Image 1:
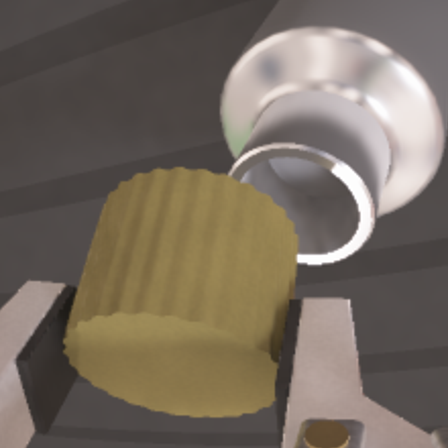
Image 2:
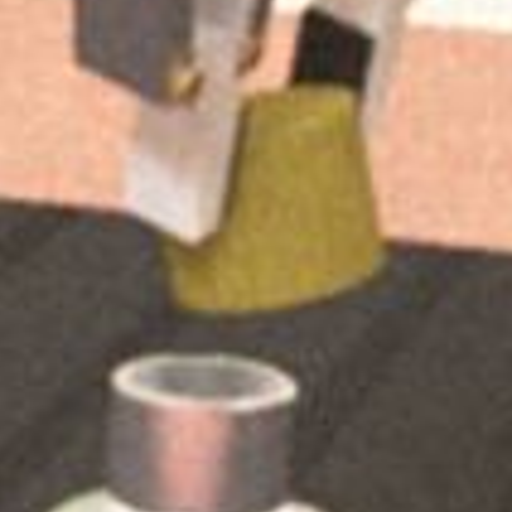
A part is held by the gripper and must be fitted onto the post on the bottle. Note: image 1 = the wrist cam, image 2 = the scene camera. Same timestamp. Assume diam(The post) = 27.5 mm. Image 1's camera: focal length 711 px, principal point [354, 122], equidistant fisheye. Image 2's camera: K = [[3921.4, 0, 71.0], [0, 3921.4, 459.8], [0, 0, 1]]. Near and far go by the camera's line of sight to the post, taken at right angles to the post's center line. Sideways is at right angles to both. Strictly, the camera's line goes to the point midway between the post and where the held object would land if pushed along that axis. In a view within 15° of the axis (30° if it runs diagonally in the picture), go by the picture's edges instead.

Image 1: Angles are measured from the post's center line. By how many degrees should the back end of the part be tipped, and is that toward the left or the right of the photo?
13°, toward the left.
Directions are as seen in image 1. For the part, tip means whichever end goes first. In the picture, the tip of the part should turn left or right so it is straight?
right
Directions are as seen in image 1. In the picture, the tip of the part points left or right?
left
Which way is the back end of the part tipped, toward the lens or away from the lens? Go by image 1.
Away from the lens
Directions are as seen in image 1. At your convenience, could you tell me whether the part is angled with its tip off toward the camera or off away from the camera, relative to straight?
Toward
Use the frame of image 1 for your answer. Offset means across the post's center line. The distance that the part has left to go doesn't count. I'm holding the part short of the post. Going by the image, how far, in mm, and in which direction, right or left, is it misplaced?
13.2 mm, left
